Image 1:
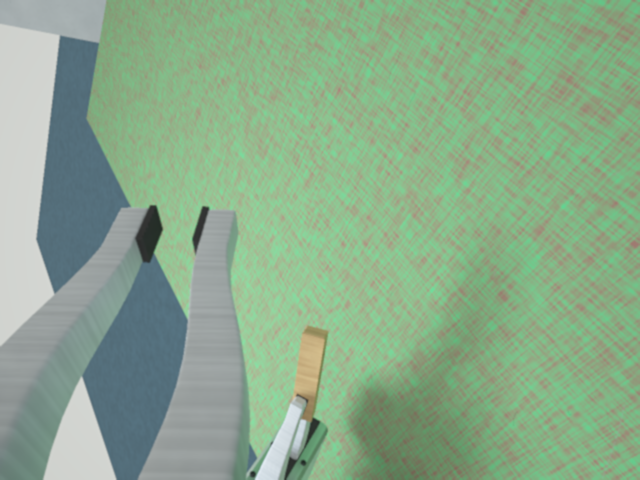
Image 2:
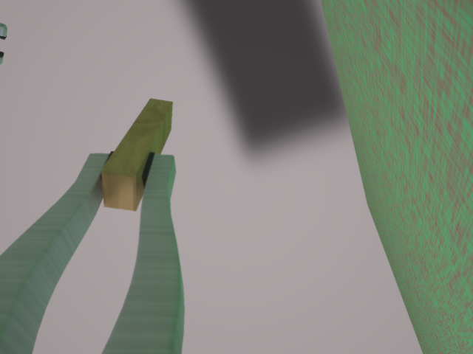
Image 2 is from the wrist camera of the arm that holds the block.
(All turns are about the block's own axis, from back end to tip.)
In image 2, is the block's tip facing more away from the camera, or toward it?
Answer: Away

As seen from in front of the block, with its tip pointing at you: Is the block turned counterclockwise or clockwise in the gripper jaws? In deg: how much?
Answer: Counterclockwise, 8 degrees
